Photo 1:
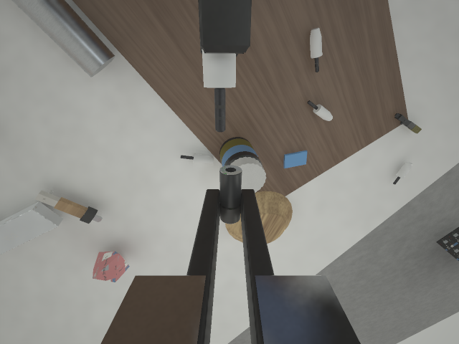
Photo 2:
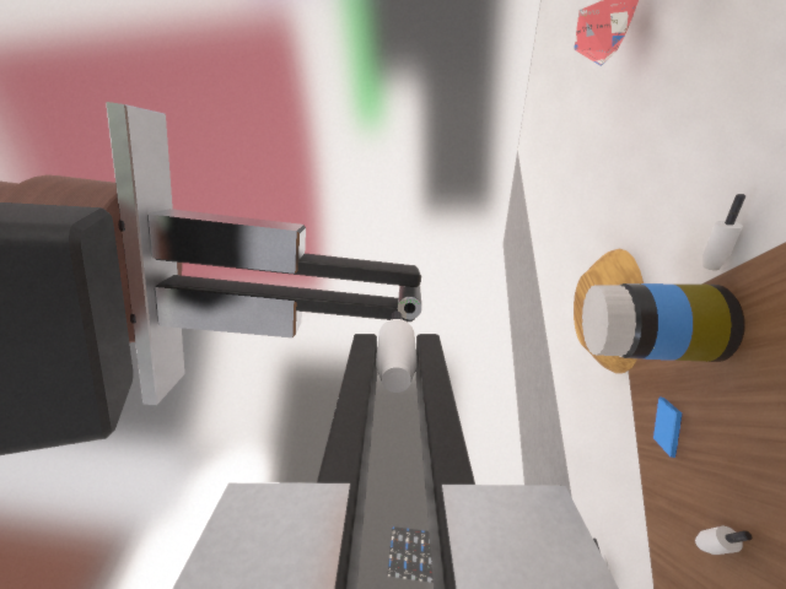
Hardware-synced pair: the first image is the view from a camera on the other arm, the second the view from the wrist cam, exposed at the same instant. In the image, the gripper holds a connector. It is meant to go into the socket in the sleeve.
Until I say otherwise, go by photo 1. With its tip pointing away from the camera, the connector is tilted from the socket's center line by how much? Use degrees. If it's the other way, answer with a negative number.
-2
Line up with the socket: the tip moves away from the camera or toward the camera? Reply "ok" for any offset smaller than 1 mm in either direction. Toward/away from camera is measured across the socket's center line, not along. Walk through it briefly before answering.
Photo 1: tip at (220, 131), socket at (230, 169)
Photo 2: tip at (396, 315), socket at (409, 308)
Let g be the gap along the axis, d the offset away from photo 1's camera, and s the offset to the right in photo 1
s ≈ -3.7 mm
In photo 1 it looks 13.1 mm out along the axis: 0.9 g + 0.43 d + 0.01 s = 13.1
In photo 2 it looks -4.1 mm across the axis (right is positive): 0.99 d - 0.12 s = -4.1
Solving: g = 16.8 mm, d = -4.6 mm
Answer: Away
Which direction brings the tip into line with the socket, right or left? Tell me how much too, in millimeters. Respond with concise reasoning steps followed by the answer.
Tip at (220, 131), socket at (230, 169)
Gap along the axis ≈ 16.8 mm
Pushed straight in, it lands at (221, 175)
Its miss has a component of 9.7 px left
Scale that way ≈ 2.6 px/mm
Offset = 9.7 / 2.6 = 3.7 mm
Answer: 3.7 mm right
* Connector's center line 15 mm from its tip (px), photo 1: (219, 83)
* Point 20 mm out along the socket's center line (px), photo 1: (231, 118)
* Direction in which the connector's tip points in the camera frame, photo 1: [0.00, 0.91, 0.41]
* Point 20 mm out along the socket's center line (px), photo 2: (409, 332)
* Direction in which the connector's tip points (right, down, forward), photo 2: [0.01, -0.34, 0.94]
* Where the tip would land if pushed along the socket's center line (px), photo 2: (398, 297)
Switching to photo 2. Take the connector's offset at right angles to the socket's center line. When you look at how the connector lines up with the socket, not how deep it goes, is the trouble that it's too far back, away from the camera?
No
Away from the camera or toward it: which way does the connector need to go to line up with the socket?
away
